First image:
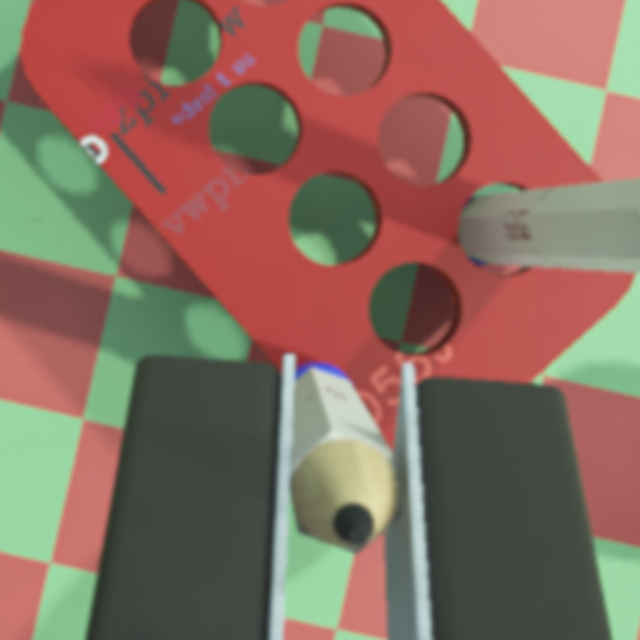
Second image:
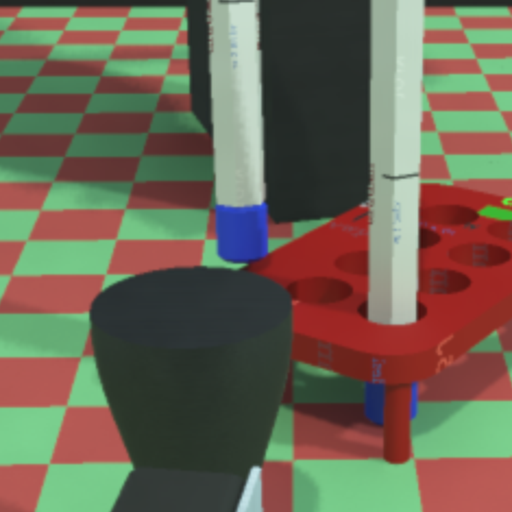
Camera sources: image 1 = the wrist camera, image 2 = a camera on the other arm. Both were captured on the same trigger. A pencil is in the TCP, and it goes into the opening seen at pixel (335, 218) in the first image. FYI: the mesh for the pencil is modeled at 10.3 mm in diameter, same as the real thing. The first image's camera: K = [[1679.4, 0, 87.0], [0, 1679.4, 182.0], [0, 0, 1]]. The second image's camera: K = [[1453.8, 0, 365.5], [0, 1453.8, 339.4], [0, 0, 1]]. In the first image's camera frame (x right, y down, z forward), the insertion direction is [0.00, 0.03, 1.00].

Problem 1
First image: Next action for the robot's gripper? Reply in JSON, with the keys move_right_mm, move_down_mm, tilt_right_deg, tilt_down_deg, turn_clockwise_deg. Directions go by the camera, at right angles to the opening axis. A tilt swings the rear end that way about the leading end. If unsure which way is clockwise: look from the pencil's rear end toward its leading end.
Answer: {"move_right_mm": 3.1, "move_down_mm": -25.1, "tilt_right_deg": 6, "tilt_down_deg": 1, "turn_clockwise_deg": 0}
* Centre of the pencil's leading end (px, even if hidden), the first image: [316, 398]
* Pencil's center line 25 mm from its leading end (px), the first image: [321, 414]
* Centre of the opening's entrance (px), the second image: [366, 262]
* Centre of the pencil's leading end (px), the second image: [242, 257]
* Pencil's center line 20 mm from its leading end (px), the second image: [239, 160]
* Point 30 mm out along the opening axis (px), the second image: [367, 121]
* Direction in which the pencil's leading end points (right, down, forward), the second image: [0.01, 0.95, 0.33]
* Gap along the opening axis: 2 mm
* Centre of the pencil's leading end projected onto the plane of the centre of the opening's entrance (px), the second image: [243, 269]
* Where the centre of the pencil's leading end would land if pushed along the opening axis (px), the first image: [314, 397]

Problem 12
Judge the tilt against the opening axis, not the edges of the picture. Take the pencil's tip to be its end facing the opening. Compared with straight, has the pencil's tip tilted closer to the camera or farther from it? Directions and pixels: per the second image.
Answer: Closer to the camera.

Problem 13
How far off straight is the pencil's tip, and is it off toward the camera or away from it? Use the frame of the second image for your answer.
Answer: 6°, toward the camera
